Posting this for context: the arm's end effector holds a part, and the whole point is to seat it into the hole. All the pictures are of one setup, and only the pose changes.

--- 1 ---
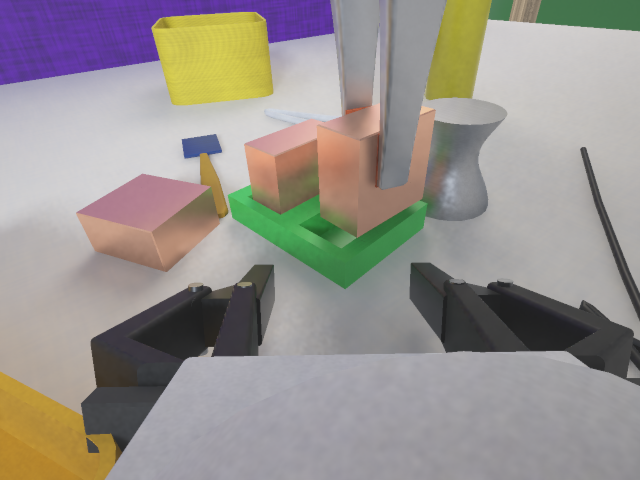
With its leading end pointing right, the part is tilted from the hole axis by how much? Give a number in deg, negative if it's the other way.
0
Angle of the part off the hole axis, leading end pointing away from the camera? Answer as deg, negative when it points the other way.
0
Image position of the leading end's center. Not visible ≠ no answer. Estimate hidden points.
(372, 208)
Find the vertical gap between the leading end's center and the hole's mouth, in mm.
4.4 mm

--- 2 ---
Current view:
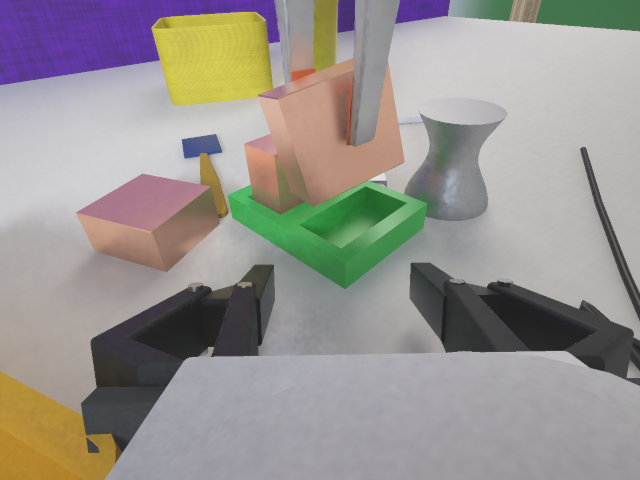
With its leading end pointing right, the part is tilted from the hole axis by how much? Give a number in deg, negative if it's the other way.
14
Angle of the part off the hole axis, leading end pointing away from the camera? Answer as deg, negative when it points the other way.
-3
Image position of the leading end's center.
(346, 178)
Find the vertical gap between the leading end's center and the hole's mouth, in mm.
23.5 mm

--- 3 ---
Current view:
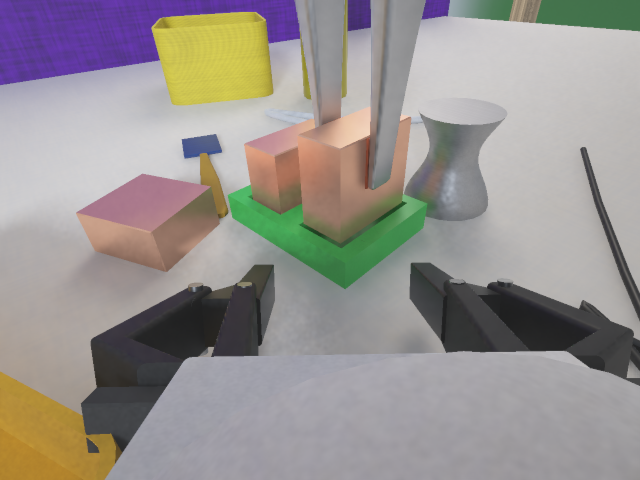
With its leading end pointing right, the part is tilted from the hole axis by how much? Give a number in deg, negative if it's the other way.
0
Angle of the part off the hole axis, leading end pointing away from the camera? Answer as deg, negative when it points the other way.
0
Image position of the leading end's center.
(354, 213)
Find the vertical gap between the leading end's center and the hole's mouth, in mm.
0.2 mm

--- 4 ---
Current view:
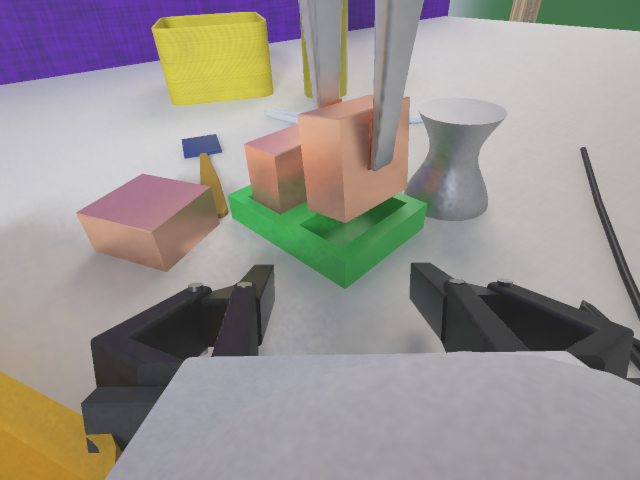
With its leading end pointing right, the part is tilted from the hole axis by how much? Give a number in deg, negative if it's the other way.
4
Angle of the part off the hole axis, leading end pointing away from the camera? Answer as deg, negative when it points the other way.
-7
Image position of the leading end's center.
(359, 199)
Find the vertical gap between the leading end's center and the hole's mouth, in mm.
7.0 mm

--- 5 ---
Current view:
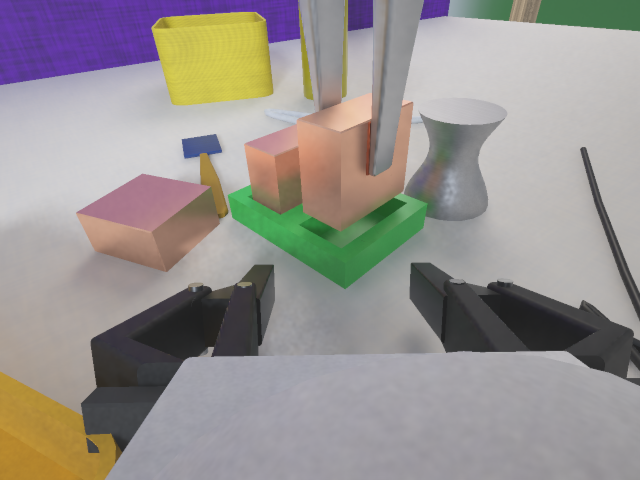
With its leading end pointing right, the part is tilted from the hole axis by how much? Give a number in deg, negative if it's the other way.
0
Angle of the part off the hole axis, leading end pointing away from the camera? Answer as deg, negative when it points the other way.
0
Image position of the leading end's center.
(355, 202)
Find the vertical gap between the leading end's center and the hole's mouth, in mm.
6.9 mm

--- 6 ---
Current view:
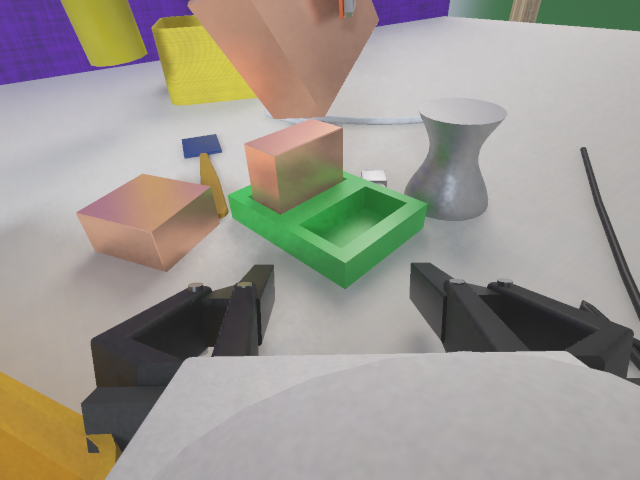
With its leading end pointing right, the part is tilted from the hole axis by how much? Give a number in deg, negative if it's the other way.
25
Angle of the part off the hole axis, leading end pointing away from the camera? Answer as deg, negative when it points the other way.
20
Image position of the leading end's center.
(327, 71)
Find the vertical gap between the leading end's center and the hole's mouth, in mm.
72.5 mm

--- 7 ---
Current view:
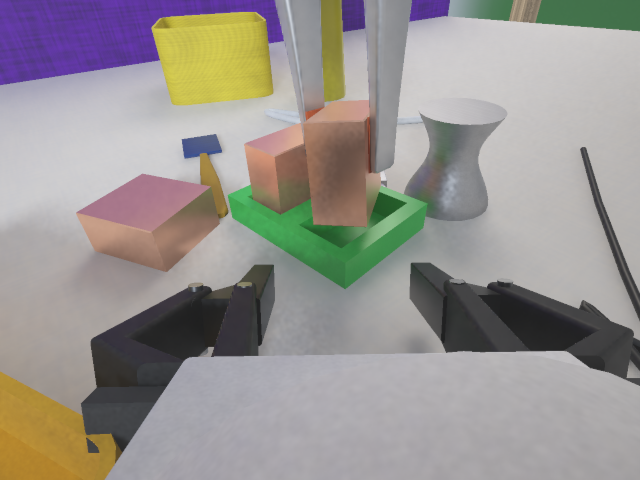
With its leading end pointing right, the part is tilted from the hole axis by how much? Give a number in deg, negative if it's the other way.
4
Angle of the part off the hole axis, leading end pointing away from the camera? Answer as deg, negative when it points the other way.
-8
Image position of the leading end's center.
(350, 204)
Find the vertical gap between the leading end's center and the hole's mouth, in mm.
6.0 mm

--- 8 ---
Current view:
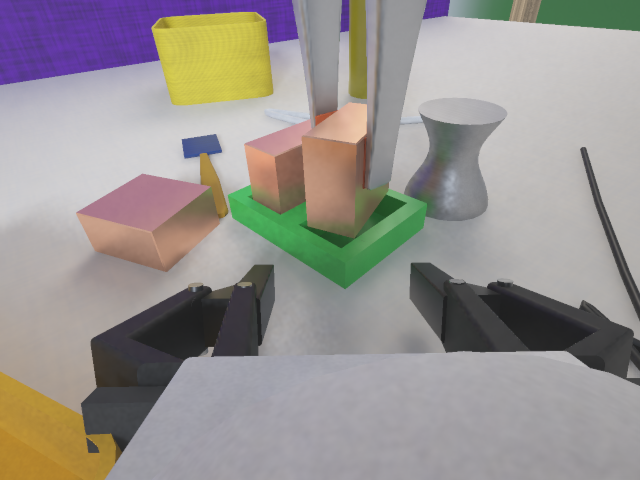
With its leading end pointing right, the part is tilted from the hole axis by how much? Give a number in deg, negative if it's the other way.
0
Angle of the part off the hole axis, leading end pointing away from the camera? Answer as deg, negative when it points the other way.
0
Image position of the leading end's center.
(350, 208)
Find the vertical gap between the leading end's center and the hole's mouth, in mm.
1.1 mm
